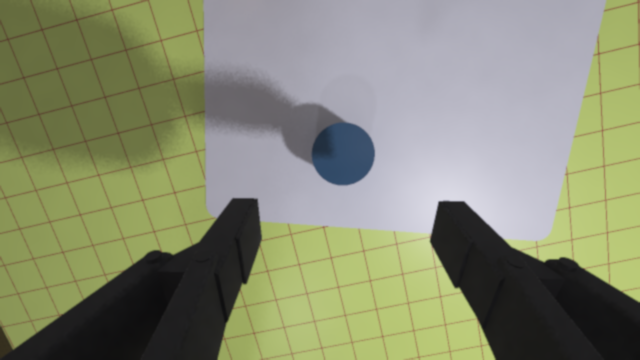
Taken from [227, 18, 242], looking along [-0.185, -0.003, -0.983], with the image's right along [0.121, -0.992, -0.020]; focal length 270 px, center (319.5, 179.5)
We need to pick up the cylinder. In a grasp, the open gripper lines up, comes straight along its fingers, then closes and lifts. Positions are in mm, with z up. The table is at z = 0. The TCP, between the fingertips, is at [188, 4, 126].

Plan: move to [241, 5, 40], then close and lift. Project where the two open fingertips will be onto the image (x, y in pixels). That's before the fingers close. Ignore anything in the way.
[292, 111] and [399, 112]

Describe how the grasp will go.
A finger catches its edge, and pushes it aside.

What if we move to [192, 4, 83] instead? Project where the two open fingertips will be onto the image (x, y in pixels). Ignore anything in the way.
[277, 189] and [406, 191]

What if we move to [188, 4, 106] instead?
[269, 206] and [418, 208]

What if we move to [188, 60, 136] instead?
[119, 210] and [307, 213]

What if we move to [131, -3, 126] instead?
[263, 330] and [423, 334]

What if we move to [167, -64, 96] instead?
[385, 251] and [522, 254]

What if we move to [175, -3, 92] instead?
[283, 223] and [417, 225]

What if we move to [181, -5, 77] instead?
[291, 207] and [415, 209]
